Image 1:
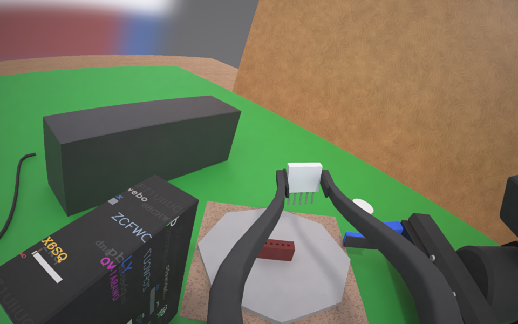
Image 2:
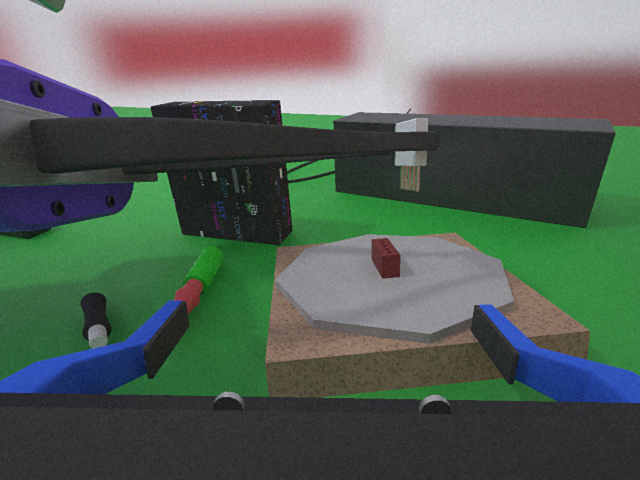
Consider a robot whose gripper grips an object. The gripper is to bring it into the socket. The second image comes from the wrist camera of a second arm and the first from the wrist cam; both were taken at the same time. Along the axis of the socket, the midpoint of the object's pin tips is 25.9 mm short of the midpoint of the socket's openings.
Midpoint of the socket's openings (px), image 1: (277, 244)
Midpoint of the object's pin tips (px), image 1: (299, 204)
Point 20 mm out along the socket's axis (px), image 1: (284, 218)
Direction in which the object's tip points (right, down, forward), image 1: [-0.04, 0.90, 0.43]
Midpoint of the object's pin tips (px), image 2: (409, 189)
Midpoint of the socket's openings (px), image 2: (384, 246)
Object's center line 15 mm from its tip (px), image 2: (410, 150)
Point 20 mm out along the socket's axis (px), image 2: (384, 201)
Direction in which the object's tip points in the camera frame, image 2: [0.03, 0.97, 0.23]
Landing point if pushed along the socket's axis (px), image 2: (407, 251)
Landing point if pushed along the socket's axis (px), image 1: (290, 237)

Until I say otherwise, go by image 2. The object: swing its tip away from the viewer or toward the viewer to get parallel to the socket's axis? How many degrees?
7° away

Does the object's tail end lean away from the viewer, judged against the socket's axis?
Yes

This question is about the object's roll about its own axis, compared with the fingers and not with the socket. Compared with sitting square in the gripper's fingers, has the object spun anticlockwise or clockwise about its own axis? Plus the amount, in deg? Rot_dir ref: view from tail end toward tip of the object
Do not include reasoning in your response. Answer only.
7° anticlockwise

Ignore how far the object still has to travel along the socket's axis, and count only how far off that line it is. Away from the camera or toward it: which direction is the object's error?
Toward the camera.

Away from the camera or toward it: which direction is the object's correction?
Away from the camera.

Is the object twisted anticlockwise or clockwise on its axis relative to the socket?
Anticlockwise

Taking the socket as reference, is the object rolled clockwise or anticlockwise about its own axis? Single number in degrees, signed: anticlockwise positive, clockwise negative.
7

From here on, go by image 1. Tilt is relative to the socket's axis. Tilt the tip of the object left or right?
Left

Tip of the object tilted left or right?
Right
